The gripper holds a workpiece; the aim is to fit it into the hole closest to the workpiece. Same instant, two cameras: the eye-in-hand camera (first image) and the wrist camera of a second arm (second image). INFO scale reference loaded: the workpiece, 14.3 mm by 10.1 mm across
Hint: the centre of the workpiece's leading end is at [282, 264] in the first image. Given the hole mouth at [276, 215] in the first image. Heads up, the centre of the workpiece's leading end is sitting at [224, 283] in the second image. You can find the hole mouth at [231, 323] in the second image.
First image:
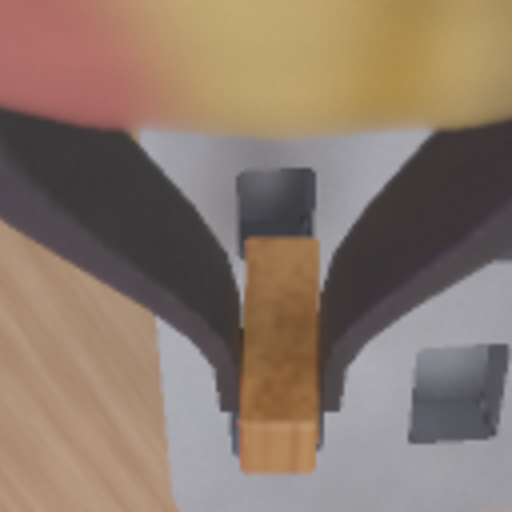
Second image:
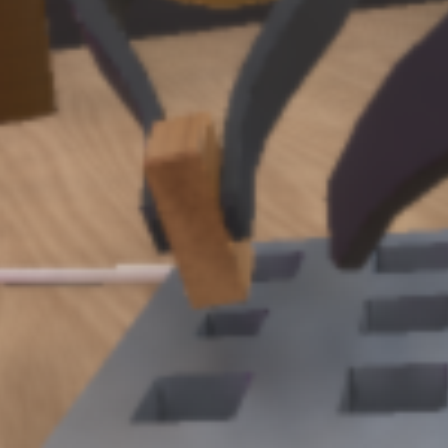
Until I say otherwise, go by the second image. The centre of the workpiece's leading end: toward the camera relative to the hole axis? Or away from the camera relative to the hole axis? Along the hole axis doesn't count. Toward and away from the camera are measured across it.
Toward
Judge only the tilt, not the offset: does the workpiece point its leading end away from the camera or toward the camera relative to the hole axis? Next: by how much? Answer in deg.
Away, 17.7°
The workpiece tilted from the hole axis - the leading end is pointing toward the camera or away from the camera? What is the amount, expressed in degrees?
Away, 17.7°
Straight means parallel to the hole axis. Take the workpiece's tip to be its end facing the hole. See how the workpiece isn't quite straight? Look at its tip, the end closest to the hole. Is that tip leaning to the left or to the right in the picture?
Right
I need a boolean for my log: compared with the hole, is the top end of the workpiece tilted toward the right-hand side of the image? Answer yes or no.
no
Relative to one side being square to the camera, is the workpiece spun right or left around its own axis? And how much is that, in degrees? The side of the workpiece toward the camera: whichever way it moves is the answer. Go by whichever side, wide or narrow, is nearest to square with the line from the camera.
Left, 15.5°
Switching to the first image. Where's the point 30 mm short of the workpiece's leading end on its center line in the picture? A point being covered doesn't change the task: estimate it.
[278, 449]
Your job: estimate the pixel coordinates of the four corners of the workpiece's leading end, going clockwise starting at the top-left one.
[251, 236], [315, 237], [311, 291], [252, 290]
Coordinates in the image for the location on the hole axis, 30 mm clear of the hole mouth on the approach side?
[300, 340]
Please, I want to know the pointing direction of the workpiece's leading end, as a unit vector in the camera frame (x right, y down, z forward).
[0.02, -0.86, 0.51]
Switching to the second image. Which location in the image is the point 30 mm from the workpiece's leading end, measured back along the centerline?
[176, 137]
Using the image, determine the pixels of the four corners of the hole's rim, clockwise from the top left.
[207, 312], [269, 309], [257, 335], [192, 338]
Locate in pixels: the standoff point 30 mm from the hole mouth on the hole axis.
[214, 158]
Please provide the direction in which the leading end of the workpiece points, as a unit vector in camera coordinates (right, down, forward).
[0.33, 0.83, 0.46]
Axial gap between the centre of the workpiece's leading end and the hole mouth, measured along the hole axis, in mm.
8 mm
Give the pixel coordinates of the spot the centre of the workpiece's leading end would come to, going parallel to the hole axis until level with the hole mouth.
[229, 328]
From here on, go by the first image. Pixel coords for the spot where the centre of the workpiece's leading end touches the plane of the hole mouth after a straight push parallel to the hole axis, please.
[276, 233]
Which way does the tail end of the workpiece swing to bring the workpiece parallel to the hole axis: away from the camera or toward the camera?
Toward
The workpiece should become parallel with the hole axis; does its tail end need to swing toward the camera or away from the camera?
Toward
